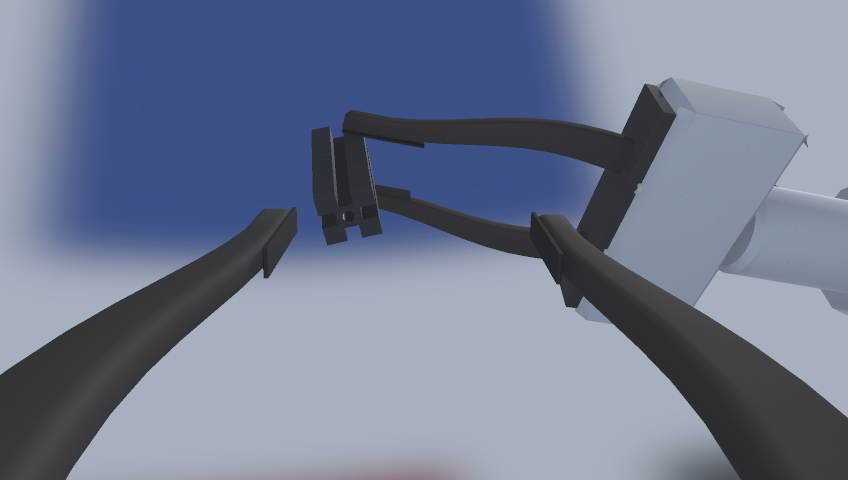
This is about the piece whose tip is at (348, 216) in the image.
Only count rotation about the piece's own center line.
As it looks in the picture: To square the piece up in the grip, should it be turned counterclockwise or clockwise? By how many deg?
21.6° clockwise
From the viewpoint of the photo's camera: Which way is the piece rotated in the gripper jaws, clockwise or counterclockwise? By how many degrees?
21.6° counterclockwise
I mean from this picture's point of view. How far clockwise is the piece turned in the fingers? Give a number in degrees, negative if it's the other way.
-21.6
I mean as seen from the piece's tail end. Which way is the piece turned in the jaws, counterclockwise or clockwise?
clockwise
